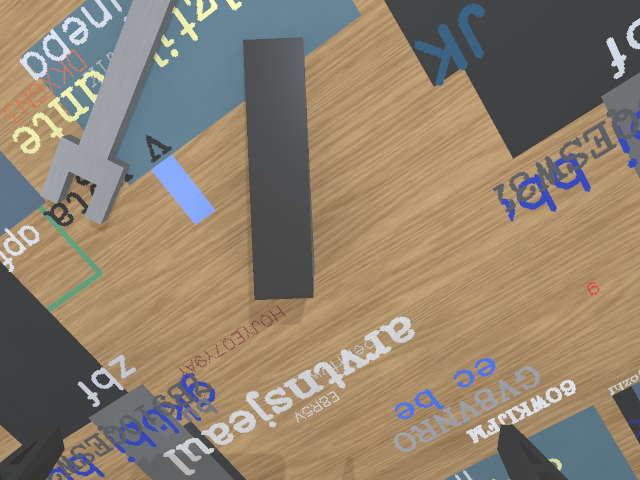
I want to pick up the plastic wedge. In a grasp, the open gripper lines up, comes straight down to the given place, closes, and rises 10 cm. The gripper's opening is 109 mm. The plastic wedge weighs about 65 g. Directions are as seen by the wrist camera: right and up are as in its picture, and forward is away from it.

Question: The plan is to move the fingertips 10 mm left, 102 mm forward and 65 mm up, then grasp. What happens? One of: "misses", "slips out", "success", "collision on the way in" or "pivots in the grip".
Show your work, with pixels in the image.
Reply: Open fingertips: (158, 205) and (395, 205)
Their height above the table: 33 mm
Way in: clear.
Between the pads: nothing. They close 5 mm short of it.
Answer: misses
